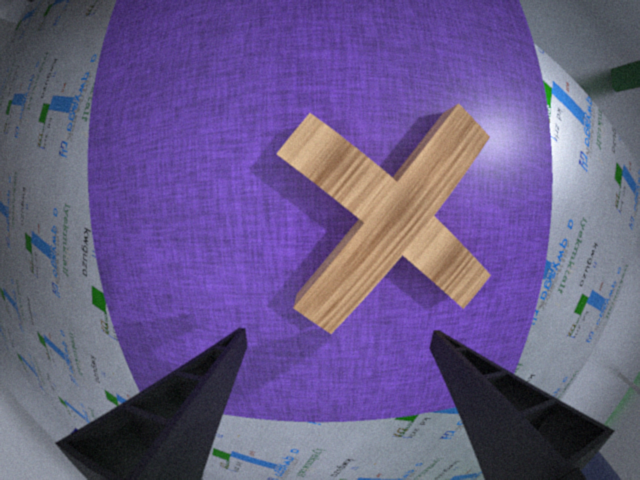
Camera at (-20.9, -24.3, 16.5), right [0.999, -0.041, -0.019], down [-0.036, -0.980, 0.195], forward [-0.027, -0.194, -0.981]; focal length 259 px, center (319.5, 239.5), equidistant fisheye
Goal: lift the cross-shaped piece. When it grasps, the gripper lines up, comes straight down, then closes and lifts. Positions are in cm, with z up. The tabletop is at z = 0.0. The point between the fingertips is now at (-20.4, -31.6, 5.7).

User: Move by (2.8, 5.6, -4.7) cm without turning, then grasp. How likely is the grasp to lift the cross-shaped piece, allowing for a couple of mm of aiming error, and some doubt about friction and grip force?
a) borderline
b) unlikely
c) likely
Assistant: a

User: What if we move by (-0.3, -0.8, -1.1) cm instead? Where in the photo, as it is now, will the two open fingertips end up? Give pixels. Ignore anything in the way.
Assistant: (248, 338) and (416, 340)

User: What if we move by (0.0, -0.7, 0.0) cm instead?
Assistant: (248, 348) and (429, 349)

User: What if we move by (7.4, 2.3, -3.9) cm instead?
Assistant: (381, 266) and (505, 265)

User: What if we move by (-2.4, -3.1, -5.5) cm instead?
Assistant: (241, 332) and (368, 337)

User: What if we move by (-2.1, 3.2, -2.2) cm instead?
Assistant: (215, 264) and (386, 270)

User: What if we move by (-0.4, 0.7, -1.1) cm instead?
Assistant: (242, 315) and (418, 319)

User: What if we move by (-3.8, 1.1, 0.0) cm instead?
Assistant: (177, 314) and (359, 327)
